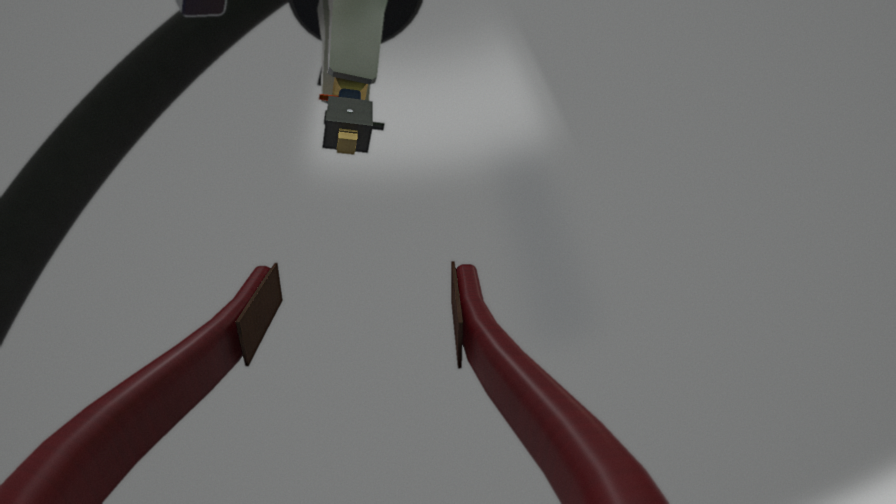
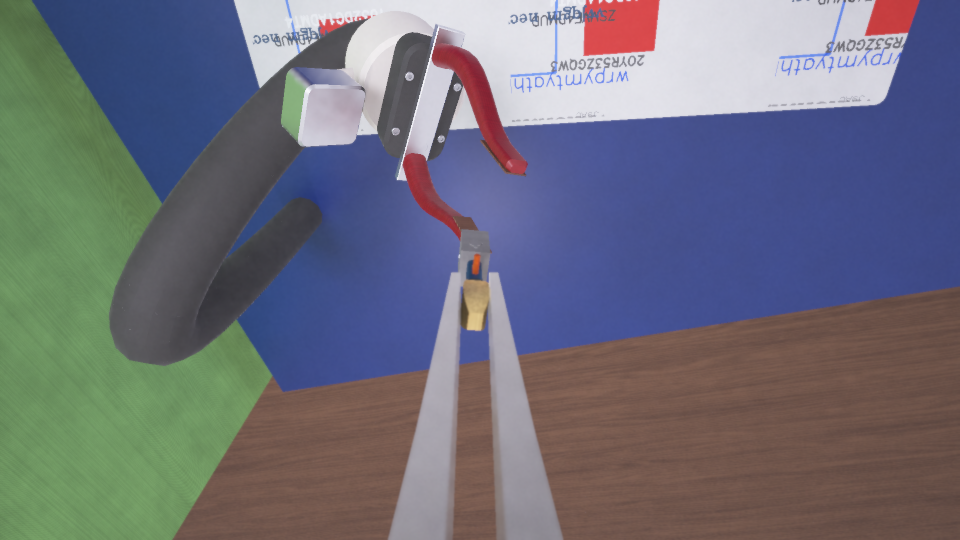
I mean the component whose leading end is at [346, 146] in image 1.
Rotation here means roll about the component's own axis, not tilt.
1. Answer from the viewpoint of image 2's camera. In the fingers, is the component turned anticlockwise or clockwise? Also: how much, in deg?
clockwise, 6 degrees
